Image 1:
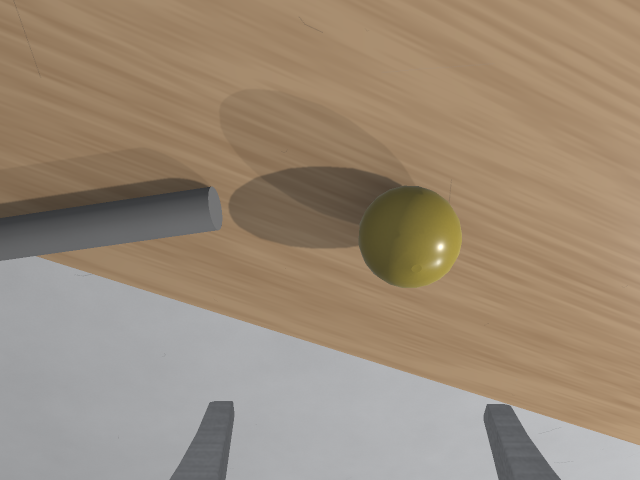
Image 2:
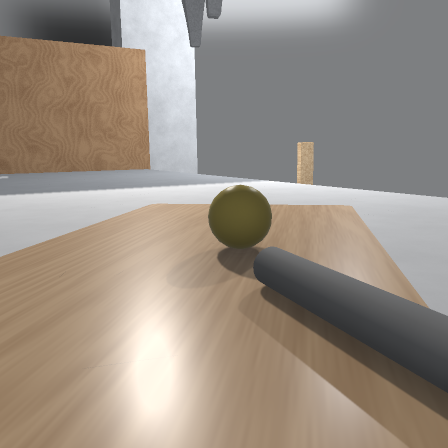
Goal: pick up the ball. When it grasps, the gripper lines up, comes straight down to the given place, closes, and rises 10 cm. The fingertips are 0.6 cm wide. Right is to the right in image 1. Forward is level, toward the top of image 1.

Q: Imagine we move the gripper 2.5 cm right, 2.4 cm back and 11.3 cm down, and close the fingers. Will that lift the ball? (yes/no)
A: yes
